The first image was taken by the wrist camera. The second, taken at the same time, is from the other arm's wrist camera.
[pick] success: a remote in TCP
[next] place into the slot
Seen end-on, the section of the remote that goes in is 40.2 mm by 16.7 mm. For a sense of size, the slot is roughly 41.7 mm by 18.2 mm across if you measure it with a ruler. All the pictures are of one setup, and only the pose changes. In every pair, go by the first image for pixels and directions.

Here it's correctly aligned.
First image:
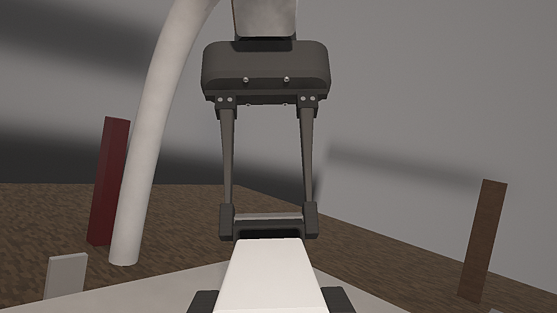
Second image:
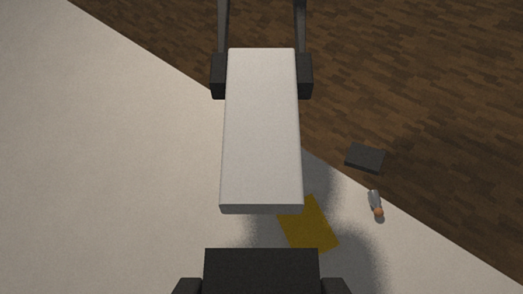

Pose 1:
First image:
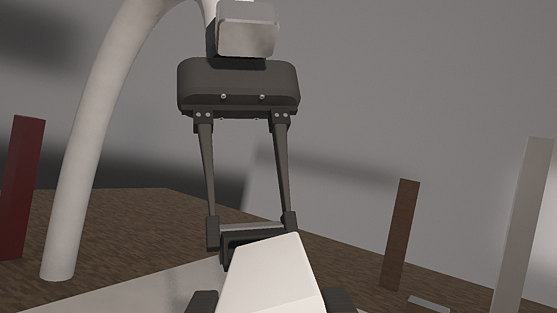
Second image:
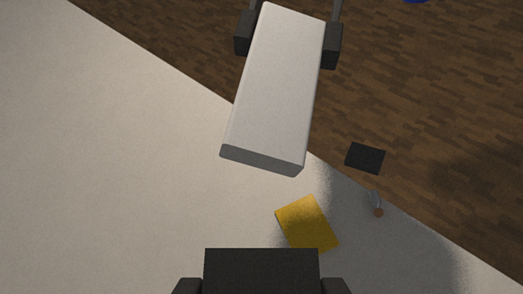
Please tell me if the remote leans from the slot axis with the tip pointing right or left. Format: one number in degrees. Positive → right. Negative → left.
+11.5
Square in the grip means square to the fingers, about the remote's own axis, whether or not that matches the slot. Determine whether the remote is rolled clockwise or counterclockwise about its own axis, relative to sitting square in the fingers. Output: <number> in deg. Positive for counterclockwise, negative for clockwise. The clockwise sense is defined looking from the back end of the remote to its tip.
+13.6
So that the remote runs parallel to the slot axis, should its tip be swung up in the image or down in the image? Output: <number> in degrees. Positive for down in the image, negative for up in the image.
+0.1
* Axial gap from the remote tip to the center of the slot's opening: 40.8 mm

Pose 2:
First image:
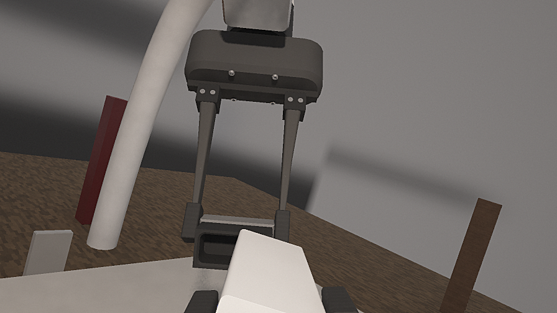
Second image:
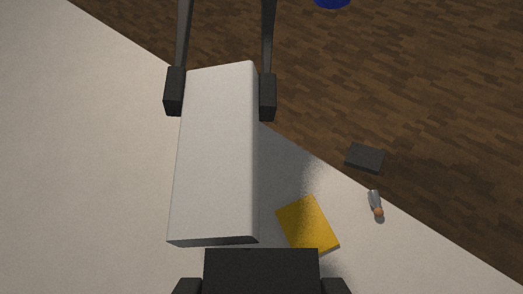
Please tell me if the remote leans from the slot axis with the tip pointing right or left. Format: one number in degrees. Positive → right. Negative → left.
-0.5
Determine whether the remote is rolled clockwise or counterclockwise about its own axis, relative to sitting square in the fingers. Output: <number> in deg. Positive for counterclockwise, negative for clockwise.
-19.3
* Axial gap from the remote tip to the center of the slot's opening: 4.3 mm

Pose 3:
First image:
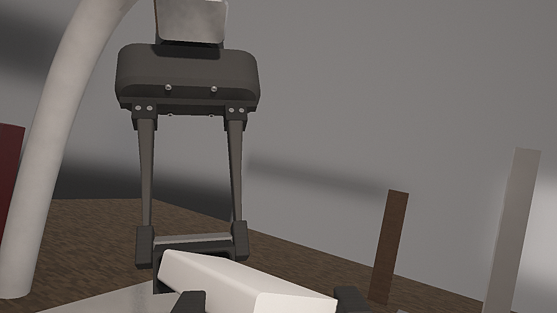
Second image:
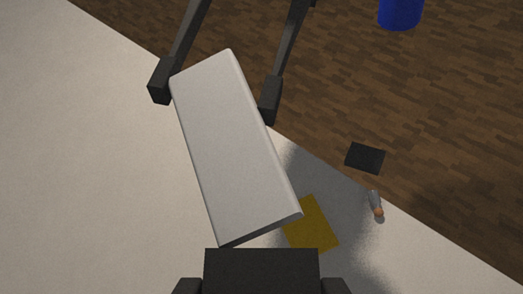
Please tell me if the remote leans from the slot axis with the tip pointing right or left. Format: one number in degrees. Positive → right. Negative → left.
-20.7
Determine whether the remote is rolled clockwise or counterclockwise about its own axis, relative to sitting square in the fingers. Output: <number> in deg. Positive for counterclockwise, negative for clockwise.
-15.7
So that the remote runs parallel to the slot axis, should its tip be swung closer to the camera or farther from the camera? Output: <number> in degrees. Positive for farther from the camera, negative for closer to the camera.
-1.1
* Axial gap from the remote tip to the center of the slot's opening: 9.1 mm

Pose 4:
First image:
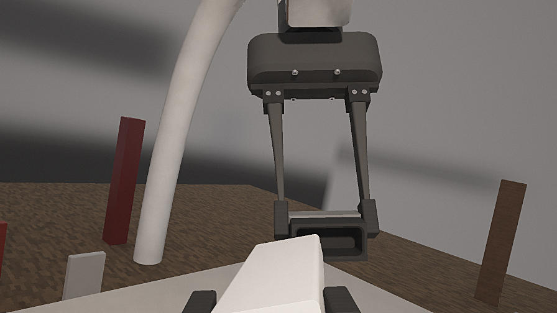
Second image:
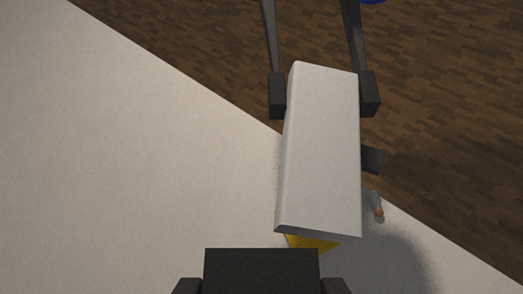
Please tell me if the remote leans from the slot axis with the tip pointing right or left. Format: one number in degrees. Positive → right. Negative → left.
+6.2
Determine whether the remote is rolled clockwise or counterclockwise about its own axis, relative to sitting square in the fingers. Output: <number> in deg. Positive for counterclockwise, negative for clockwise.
+10.8
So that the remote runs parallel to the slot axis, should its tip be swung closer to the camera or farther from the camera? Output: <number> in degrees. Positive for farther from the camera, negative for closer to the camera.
-2.2
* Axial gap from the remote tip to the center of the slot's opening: 9.1 mm

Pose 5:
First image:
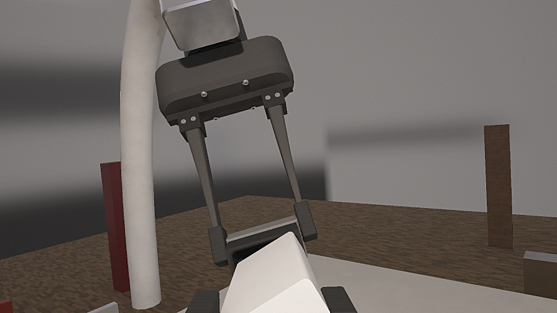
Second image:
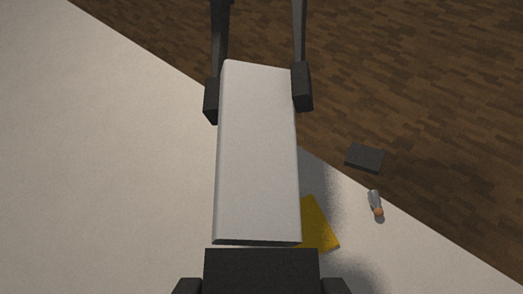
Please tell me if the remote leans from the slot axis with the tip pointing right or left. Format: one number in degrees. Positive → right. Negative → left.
+0.3
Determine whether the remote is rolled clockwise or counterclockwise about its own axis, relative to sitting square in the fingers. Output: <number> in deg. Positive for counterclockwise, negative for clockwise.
+30.3
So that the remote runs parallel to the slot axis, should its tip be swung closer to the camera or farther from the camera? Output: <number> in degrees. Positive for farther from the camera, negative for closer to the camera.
-2.8
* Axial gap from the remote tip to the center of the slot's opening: 4.4 mm
